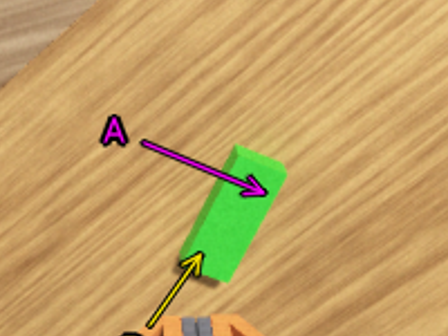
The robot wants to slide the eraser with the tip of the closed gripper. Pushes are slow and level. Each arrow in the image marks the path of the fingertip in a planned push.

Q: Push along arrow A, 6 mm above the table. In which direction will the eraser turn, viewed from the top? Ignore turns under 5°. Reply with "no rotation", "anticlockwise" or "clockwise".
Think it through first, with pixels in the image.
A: The push goes from (143, 142) to (263, 192).
In the image, it goes mostly right.
The center of mass is at (231, 214).
The push's line passes above the center of mass.
Pushing right, above the center of mass, turns it clockwise.
Answer: clockwise
